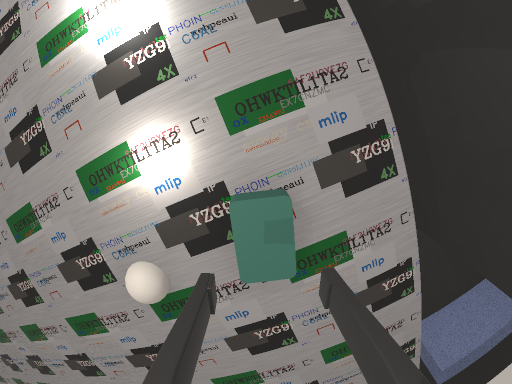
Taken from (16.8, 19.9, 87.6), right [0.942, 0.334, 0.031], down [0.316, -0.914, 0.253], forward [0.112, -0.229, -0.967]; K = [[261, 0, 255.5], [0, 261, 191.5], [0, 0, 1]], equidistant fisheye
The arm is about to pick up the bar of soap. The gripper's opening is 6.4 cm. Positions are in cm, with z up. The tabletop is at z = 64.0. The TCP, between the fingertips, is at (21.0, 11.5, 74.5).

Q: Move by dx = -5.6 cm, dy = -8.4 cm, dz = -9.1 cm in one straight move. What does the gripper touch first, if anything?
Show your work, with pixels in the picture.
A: Path of the gripper's tip: (268, 285) to (182, 281)
Height above the table: 10.5 cm to 1.4 cm
After 12.5 cm, a finger hits the dome at (151, 287).
Answer: The dome
